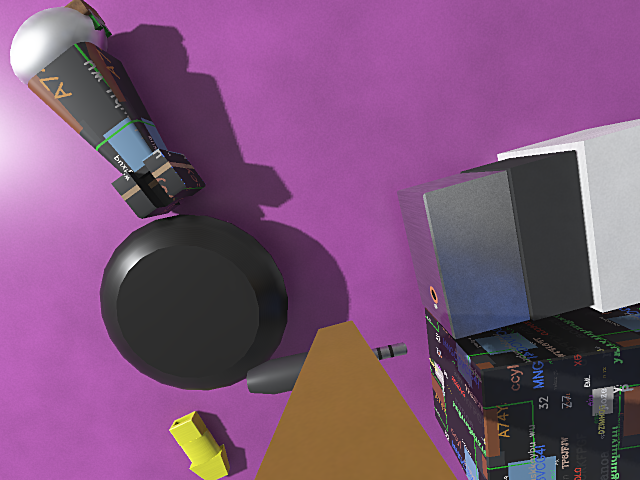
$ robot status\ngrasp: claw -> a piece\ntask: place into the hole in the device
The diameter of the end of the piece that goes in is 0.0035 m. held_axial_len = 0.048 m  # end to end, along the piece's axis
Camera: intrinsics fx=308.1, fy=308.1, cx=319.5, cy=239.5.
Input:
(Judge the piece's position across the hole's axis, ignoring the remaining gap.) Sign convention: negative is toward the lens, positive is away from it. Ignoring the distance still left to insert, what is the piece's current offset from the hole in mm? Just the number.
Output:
-26.9

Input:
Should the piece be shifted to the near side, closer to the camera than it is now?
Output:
No

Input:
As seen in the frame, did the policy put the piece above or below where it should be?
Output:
Below

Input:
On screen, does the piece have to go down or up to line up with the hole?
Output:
Up

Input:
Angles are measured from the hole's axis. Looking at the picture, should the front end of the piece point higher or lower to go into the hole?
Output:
higher

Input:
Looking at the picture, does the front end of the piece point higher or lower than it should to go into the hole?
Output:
lower

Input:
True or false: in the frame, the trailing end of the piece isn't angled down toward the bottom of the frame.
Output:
True
